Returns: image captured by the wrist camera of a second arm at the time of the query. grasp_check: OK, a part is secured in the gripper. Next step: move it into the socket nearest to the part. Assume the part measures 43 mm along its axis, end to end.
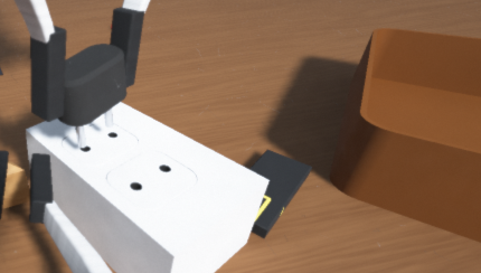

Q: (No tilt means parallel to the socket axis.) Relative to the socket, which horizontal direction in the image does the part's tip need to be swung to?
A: Left

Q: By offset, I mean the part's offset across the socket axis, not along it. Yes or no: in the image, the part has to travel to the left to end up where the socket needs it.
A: No

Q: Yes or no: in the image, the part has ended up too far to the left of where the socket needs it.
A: Yes

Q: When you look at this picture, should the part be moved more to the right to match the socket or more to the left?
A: right

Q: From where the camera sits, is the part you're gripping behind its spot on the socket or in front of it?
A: In front

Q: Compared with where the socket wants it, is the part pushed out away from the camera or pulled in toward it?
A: Pulled in

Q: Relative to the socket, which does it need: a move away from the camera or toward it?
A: away

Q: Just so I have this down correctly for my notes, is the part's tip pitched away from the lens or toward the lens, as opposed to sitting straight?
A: Away

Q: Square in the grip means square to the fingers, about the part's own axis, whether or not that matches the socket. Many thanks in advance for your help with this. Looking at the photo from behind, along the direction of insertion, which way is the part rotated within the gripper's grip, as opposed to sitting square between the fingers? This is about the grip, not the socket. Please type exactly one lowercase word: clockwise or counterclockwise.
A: clockwise

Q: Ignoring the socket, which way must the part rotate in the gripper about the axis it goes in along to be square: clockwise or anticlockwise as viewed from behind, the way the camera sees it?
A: anticlockwise
